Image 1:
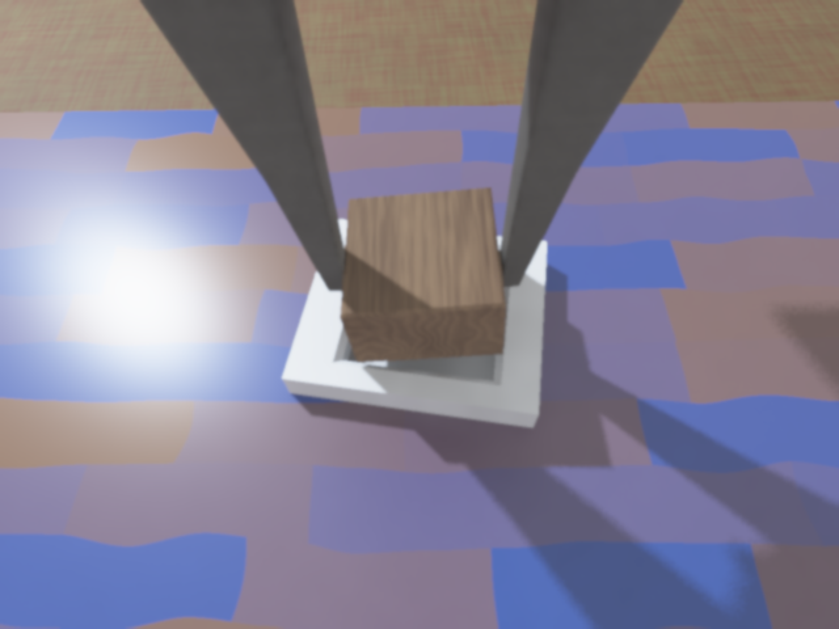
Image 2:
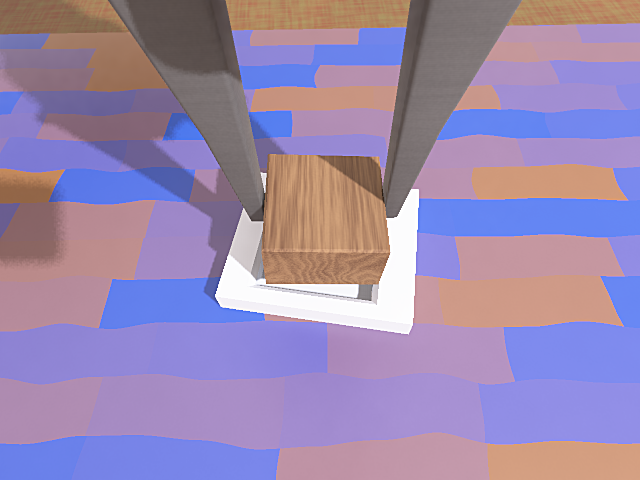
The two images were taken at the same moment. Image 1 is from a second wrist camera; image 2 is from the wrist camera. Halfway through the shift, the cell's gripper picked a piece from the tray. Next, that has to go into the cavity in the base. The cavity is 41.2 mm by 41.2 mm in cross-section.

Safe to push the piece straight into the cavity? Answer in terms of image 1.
Not yet. Tilt the piece's top 4° right, pivoting on its leading end. Turn it 10° clockwise, as seen from its top. Then guide it straight in.
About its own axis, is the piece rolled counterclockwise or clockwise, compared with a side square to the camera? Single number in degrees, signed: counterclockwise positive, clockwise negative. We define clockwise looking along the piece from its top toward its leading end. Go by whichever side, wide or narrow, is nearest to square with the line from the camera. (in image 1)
-5
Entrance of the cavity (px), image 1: (428, 303)
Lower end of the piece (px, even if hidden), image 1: (428, 300)
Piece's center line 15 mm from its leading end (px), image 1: (423, 267)
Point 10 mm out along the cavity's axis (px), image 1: (427, 283)
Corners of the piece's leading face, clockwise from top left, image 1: (366, 254), (487, 245), (499, 353), (361, 361)
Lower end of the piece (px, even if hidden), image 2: (321, 237)
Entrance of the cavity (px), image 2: (321, 240)
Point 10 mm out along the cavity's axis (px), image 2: (320, 225)
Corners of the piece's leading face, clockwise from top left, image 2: (272, 196), (367, 198), (375, 283), (268, 282)
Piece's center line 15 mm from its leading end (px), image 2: (323, 214)
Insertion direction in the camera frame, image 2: [0.02, 0.53, 0.85]
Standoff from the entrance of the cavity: 1.8 mm
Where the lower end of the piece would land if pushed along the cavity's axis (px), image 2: (321, 240)
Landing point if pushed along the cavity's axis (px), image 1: (428, 303)
